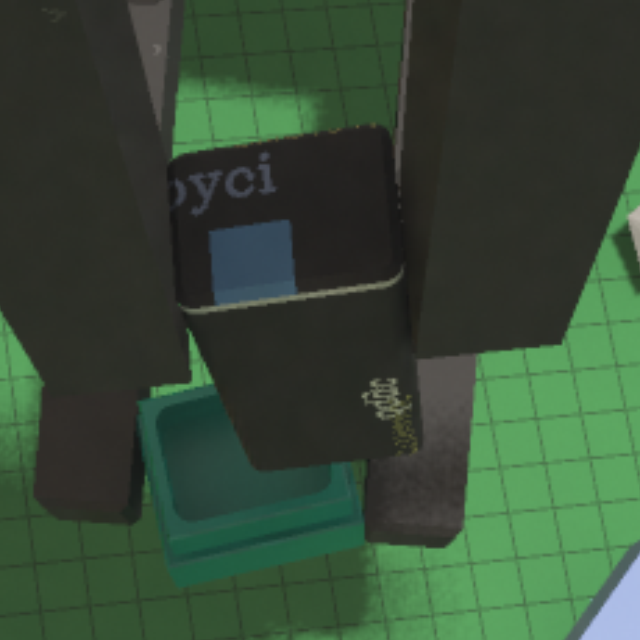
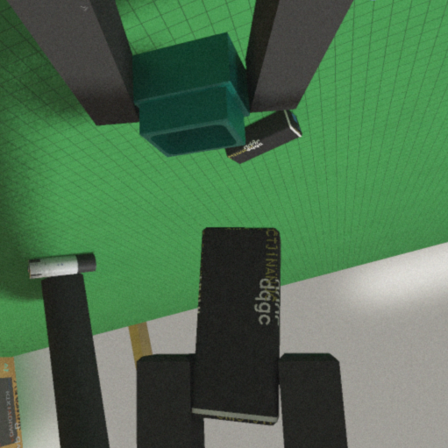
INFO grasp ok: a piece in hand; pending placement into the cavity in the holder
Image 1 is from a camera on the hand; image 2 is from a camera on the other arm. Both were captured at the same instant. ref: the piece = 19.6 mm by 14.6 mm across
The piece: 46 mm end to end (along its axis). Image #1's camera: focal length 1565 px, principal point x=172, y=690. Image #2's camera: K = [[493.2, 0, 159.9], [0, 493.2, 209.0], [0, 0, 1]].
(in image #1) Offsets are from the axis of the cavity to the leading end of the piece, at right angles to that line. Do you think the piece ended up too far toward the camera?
Yes
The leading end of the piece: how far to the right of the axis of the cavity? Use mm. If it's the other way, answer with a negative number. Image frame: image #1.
+11.4
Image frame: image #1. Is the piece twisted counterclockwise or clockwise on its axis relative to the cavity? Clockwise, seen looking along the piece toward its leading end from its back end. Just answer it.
clockwise
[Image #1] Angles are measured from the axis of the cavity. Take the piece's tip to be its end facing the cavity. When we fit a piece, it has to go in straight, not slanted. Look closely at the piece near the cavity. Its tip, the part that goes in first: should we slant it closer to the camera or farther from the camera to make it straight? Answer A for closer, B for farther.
B
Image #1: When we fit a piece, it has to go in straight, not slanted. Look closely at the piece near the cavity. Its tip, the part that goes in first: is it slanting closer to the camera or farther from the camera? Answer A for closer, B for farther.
A
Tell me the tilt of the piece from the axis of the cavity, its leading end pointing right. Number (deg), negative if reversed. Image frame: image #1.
+4
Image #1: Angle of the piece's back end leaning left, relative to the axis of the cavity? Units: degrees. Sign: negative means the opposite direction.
+4
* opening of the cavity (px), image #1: x=243, y=448
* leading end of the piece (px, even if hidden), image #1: x=332, y=404
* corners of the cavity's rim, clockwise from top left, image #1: x=151, y=409, x=309, y=371, x=336, y=488, x=177, y=525
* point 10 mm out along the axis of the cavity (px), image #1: x=238, y=426
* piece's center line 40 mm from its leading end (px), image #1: x=289, y=242
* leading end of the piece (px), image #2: x=242, y=233
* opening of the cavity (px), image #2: x=194, y=140
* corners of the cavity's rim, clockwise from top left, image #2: x=147, y=136, x=223, y=123, x=238, y=144, x=169, y=155
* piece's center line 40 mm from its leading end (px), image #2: x=237, y=393
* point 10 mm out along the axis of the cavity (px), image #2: x=195, y=175
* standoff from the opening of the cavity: 26.4 mm
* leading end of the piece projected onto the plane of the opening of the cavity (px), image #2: x=237, y=140
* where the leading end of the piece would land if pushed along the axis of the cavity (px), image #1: x=333, y=466
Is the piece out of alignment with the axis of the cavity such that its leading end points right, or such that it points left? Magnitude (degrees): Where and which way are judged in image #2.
right, 5°
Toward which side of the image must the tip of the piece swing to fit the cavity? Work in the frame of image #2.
Left
